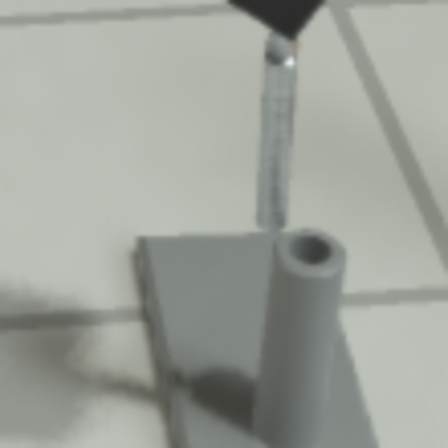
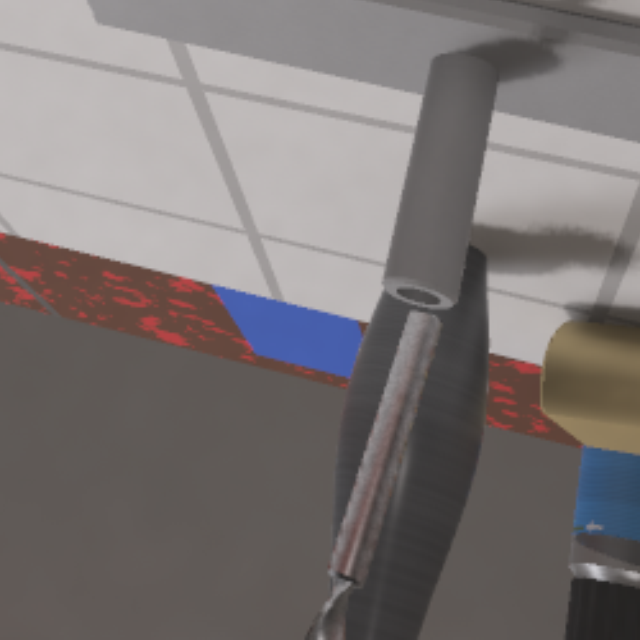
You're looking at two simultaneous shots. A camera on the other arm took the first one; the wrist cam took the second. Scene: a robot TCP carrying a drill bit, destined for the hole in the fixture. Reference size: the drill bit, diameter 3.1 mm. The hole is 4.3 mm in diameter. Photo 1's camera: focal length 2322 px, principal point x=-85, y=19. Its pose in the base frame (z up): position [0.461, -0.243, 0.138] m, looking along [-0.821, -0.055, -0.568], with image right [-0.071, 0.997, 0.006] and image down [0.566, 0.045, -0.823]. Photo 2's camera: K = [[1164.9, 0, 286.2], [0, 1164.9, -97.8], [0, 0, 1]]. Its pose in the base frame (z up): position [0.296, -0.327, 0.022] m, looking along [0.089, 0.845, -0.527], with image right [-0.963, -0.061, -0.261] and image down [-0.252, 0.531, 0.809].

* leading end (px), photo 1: x=271, y=222
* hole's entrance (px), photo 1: x=310, y=249
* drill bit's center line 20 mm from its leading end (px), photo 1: x=280, y=70
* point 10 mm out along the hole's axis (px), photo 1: x=321, y=169
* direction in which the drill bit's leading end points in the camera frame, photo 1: [0.06, 0.76, 0.65]
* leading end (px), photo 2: x=426, y=316
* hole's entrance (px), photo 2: x=418, y=296
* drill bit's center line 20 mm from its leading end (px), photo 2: x=353, y=551
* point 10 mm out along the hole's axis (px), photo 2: x=396, y=406
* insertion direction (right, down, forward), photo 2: [0.26, -0.81, 0.53]
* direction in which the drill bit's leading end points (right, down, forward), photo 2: [0.36, -0.74, 0.56]
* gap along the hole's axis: 2.7 mm
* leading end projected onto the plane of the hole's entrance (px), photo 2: x=432, y=287
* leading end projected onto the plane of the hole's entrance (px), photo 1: x=268, y=243
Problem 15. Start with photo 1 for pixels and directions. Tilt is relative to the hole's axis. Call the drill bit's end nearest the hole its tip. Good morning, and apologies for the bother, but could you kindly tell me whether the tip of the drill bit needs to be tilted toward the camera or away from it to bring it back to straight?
Toward
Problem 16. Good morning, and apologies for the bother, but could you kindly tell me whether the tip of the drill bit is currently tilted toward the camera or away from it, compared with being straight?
Away
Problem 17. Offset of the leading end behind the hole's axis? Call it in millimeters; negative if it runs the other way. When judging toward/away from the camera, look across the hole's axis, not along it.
0.1
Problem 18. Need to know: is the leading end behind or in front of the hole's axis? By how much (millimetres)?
behind, 0.1 mm
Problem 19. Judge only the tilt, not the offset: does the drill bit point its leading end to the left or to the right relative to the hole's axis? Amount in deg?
right, 2.4°
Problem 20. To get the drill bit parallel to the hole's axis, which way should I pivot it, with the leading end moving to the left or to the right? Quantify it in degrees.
left, 2.4°
